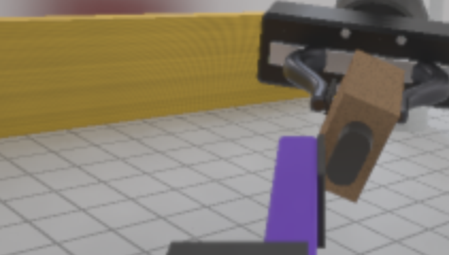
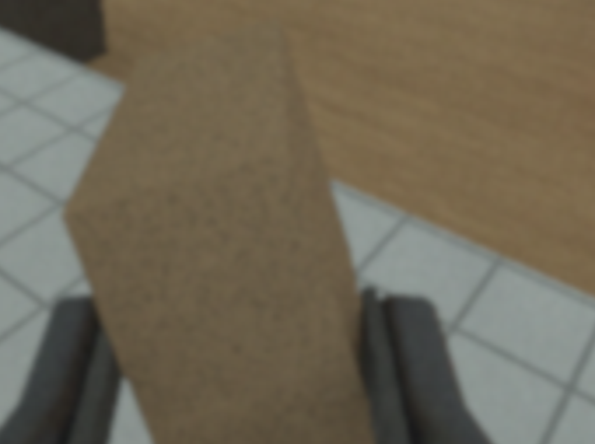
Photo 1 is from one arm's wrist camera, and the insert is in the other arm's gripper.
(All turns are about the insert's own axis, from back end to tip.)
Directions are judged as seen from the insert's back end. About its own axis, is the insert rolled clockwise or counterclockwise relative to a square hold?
counterclockwise
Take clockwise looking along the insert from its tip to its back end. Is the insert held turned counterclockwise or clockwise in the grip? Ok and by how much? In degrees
clockwise, 16.8 degrees
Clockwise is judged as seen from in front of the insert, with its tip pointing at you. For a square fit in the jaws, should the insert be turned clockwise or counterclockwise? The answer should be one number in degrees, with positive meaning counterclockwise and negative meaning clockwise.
+16.8
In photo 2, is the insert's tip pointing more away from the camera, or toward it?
away
